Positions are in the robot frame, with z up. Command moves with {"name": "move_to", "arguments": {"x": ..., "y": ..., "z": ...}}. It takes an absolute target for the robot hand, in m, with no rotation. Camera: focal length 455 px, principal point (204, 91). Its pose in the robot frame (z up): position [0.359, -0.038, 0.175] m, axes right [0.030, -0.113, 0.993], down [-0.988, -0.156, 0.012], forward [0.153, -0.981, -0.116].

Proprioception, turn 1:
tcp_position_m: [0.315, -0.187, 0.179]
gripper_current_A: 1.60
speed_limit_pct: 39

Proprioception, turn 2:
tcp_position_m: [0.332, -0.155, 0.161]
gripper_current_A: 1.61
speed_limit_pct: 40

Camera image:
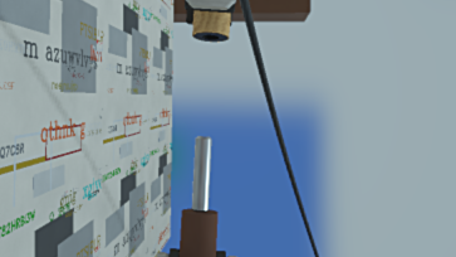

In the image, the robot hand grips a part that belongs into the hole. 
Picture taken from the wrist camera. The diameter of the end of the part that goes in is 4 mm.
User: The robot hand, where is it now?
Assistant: [0.332, -0.155, 0.161]
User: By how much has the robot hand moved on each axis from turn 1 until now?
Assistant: [0.017, 0.032, -0.018]
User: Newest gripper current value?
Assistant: 1.61 A
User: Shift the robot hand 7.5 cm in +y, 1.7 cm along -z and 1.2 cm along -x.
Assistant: {"name": "move_to", "arguments": {"x": 0.320, "y": -0.080, "z": 0.144}}
